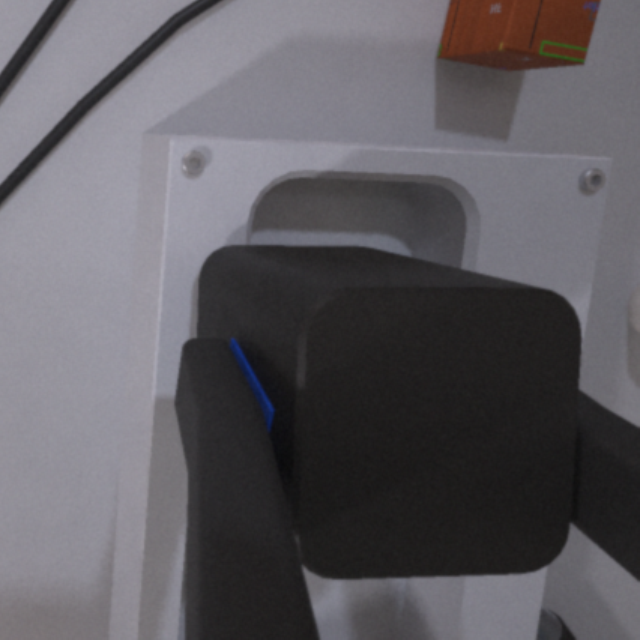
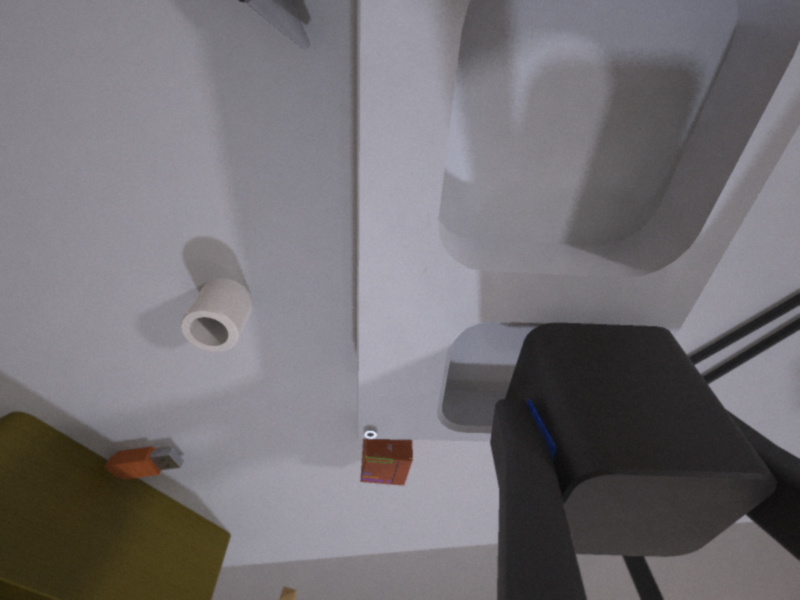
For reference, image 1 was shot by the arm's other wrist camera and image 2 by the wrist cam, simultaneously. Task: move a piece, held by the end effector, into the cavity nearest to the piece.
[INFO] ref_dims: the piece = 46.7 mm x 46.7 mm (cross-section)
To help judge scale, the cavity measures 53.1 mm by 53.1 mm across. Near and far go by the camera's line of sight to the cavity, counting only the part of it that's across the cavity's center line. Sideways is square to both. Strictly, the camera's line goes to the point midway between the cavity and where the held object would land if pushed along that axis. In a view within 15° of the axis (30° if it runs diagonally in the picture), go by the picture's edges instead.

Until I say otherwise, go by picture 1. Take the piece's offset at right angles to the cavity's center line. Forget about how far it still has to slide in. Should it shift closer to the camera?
No
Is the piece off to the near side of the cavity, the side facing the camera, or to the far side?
near
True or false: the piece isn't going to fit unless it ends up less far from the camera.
False
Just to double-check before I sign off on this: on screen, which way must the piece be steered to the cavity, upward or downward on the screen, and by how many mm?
Upward, 19.1 mm
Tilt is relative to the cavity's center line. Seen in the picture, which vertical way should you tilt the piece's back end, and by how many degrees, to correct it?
Down, 4°
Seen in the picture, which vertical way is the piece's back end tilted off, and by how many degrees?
Up, 4°
